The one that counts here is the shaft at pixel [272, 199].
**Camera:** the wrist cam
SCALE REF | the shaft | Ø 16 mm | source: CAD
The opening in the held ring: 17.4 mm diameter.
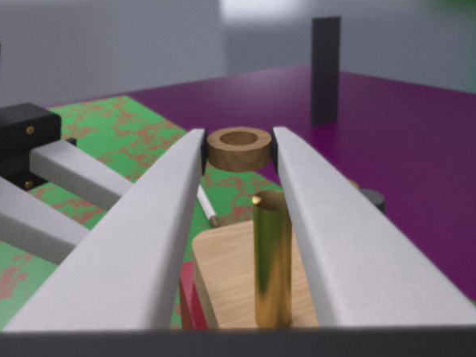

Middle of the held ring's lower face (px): (239, 158)
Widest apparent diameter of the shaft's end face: 40 px
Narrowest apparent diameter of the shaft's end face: 21 px
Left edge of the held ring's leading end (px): (208, 158)
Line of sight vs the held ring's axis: 66°
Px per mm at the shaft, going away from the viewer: 1.3
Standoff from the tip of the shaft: 1.09 cm
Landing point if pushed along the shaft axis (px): (240, 180)
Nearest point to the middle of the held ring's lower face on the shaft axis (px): (272, 175)

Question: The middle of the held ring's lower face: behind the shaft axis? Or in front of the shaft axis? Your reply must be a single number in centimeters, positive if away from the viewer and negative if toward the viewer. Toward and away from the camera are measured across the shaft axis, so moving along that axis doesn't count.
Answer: 1.63

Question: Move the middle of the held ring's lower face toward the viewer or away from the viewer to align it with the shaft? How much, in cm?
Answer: Toward, 1.63 cm
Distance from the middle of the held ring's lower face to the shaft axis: 2.12 cm
